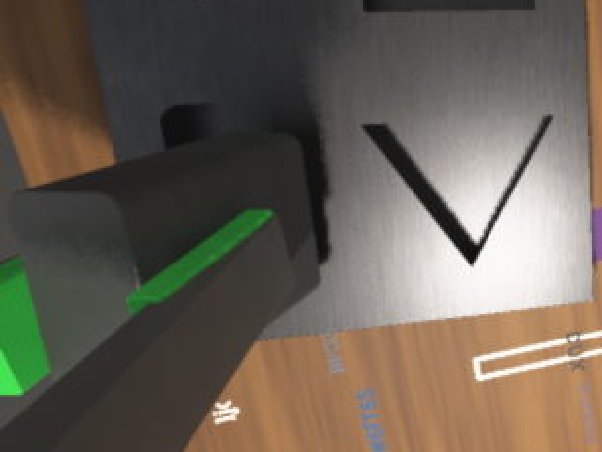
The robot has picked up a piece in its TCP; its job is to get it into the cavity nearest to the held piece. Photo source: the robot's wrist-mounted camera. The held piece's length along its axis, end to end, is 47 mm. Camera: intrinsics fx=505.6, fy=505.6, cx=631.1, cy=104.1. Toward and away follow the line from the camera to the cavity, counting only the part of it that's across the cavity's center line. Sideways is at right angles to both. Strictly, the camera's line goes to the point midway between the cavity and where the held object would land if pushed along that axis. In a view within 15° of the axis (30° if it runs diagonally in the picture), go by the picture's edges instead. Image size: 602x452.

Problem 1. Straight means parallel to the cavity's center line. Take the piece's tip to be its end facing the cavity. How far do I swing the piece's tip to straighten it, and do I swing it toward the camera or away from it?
15°, away from the camera

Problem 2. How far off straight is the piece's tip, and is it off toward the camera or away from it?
15°, toward the camera

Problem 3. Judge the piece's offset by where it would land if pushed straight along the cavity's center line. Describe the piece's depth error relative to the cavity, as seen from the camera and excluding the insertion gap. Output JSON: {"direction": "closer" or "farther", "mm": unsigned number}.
{"direction": "closer", "mm": 7.5}

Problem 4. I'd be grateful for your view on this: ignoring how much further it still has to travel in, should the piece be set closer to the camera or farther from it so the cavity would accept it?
farther

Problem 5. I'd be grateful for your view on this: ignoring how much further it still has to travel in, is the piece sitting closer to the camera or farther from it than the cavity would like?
closer

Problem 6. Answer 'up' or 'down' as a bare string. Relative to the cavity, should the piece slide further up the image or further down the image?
up

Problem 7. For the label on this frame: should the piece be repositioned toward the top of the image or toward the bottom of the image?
Top
